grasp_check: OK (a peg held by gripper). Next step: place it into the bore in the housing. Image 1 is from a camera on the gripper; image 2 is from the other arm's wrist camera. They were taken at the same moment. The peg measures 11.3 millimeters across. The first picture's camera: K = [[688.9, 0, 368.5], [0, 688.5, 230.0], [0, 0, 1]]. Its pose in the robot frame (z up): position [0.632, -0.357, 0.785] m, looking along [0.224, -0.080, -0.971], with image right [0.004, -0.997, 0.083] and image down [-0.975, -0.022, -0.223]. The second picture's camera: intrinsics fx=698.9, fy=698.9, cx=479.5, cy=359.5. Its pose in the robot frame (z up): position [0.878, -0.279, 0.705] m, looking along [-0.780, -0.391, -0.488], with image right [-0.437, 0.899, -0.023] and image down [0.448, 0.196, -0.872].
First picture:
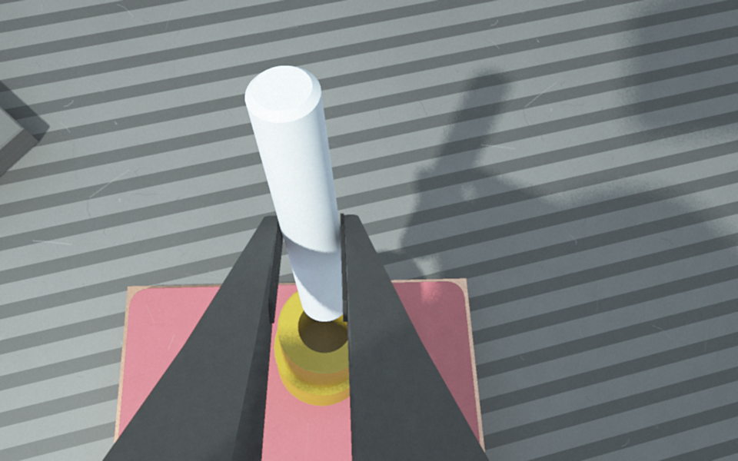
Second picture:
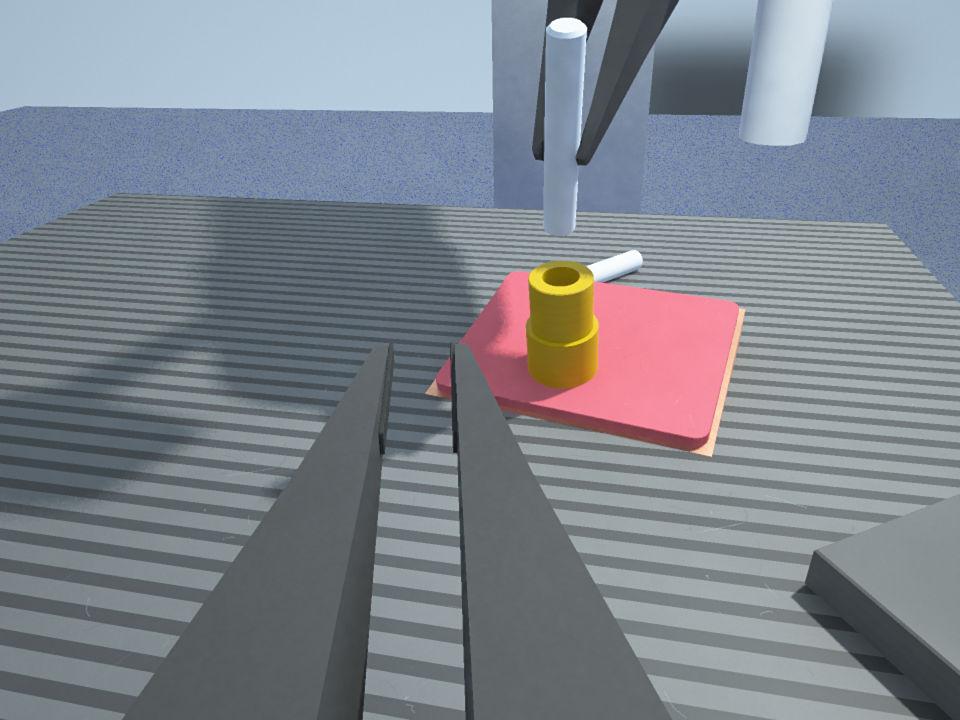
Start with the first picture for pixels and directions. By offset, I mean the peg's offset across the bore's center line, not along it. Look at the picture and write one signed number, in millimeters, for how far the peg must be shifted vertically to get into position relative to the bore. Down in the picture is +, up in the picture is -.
+0.8 mm
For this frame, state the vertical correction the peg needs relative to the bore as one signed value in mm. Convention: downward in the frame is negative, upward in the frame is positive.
-0.8 mm
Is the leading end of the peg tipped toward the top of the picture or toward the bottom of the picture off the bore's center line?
Down
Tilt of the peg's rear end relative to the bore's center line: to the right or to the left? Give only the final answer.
Left
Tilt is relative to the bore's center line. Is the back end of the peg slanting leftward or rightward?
It slants leftward.
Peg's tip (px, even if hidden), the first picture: [326, 301]
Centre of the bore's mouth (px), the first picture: [324, 326]
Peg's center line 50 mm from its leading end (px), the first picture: [299, 173]
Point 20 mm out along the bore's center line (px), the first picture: [326, 304]
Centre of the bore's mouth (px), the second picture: [560, 276]
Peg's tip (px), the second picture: [559, 228]
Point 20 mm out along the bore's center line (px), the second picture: [559, 228]
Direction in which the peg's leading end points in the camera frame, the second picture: [0.06, 0.65, 0.76]
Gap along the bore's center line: 20.4 mm
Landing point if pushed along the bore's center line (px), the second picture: [560, 277]
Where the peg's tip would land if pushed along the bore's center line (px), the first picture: [324, 323]
